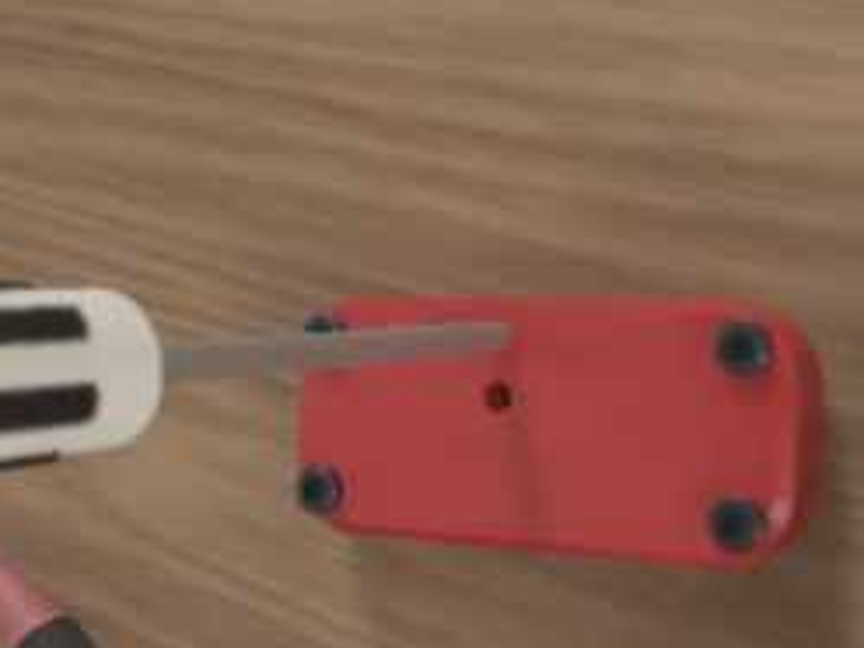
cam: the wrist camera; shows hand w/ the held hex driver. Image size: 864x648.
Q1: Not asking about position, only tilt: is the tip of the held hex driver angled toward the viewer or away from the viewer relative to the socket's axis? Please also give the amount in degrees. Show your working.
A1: Tip at (500, 336)
50 mm back along its center line: (217, 359)
If it were straight, that would be at (219, 309)
The difference has a component of 0.2 px away from the viewer
At about 8.74 px/mm, that's 0.2 / 8.74 = 0.0 mm
Its rear end leans asin(0.0 / 50) = 0° that way
=> 0 degrees
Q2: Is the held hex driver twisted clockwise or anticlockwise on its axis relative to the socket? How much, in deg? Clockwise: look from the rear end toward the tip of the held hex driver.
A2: Unclear from this view: somewhere between 24 degrees clockwise and 7 degrees anticlockwise. I'd look again from closer, or from another side.
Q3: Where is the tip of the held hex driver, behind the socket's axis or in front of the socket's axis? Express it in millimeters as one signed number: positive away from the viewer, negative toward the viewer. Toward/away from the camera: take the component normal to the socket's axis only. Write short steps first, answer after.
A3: Tip at (500, 336), socket at (497, 396)
Gap along the axis ≈ 0.3 mm
Pushed straight in, it lands at (501, 337)
Its miss has a component of 0.7 px toward the viewer
Scale that way ≈ 7.28 px/mm
Offset = 0.7 / 7.28 = 0.1 mm
=> -0.1
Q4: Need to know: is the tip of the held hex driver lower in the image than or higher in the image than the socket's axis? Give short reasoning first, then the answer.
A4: Tip at (500, 336), socket at (497, 396)
Gap along the axis ≈ 0.3 mm
Pushed straight in, it lands at (501, 337)
Its miss has a component of 59.9 px toward the top of the picture
Scale that way ≈ 8.41 px/mm
Offset = 59.9 / 8.41 = 7.1 mm
=> higher
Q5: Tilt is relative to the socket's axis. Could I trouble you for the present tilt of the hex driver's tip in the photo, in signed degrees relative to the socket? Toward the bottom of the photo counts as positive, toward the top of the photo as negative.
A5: -5°
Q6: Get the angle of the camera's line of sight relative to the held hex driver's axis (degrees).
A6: 30 degrees
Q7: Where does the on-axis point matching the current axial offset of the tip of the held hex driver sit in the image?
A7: (496, 396)
